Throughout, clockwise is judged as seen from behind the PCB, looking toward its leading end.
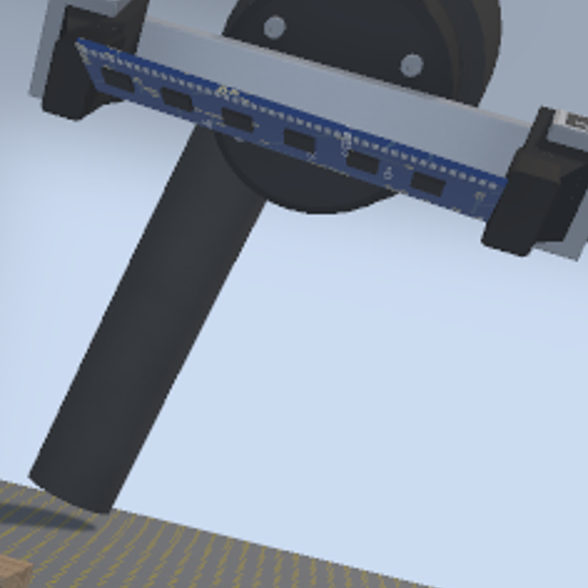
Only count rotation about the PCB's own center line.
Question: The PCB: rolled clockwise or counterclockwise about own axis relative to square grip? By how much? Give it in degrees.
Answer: counterclockwise, 2°
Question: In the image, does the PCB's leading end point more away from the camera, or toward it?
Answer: toward
